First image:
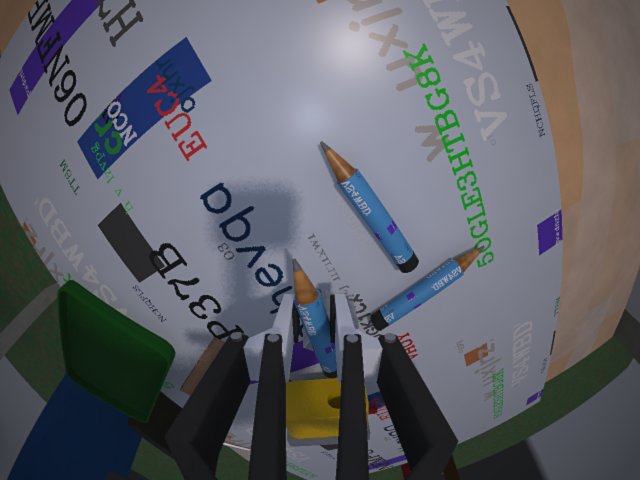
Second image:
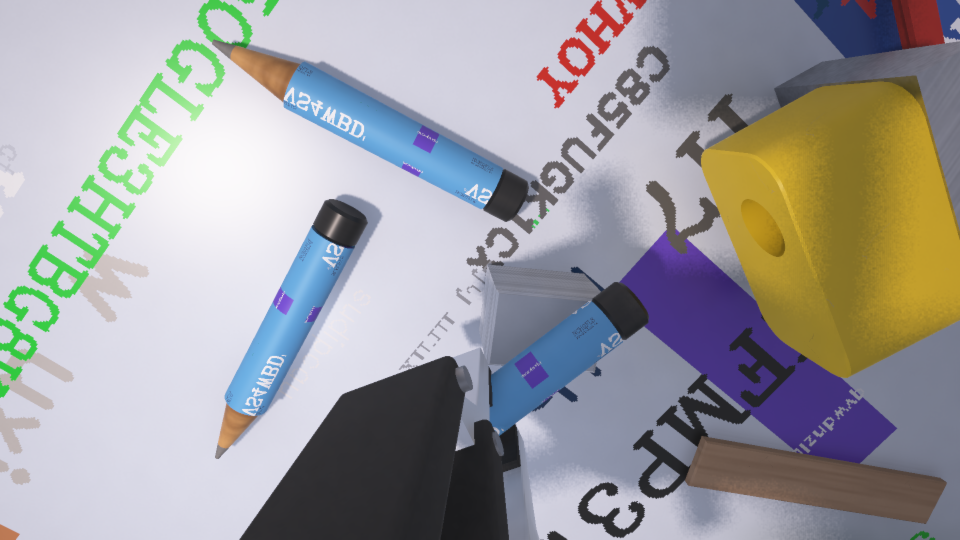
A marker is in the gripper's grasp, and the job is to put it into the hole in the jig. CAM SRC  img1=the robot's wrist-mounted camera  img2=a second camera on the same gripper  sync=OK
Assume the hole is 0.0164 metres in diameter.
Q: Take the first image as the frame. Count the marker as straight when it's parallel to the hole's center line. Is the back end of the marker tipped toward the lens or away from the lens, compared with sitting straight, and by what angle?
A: Toward the lens, 6°

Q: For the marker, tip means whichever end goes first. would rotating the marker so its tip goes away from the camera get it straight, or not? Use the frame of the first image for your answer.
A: no

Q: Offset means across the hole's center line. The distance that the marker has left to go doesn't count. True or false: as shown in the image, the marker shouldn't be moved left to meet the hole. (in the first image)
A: True

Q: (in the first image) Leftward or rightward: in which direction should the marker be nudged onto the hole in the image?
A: Rightward

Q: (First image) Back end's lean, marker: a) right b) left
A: b

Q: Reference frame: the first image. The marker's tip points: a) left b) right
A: b

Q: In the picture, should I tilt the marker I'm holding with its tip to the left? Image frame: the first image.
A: Yes
